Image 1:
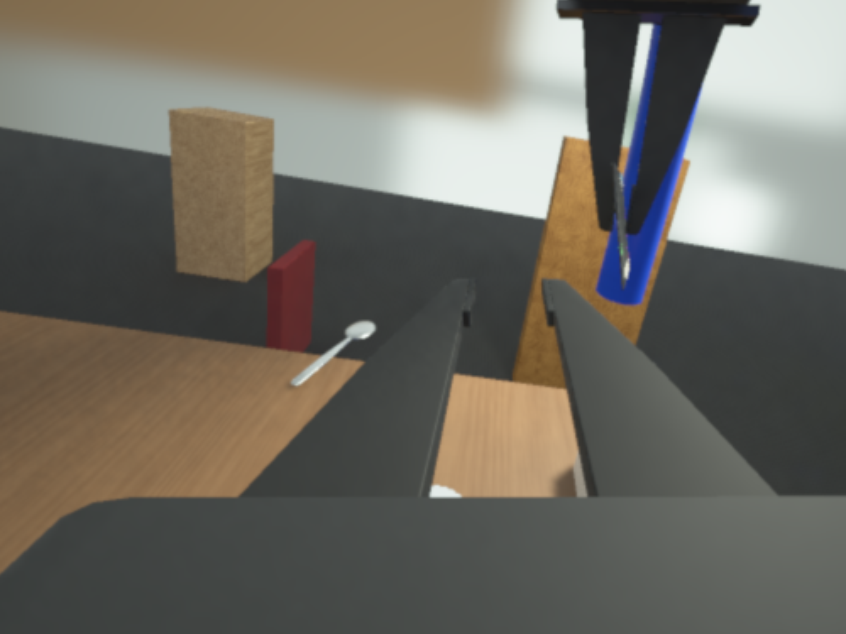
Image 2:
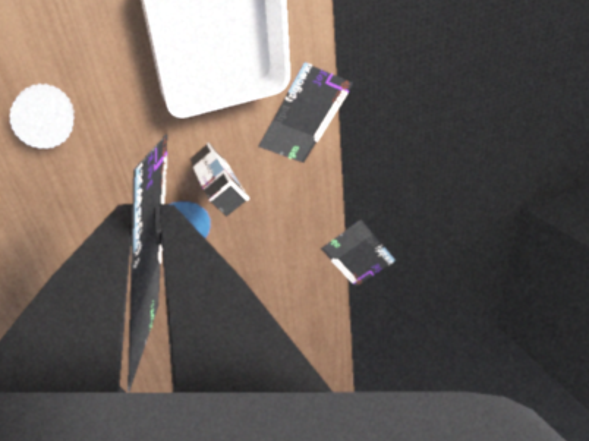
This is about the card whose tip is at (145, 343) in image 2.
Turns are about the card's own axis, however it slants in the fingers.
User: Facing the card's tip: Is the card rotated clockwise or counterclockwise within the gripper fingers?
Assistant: Counterclockwise

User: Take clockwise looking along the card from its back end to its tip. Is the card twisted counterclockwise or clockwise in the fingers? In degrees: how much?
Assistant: Clockwise, 13°
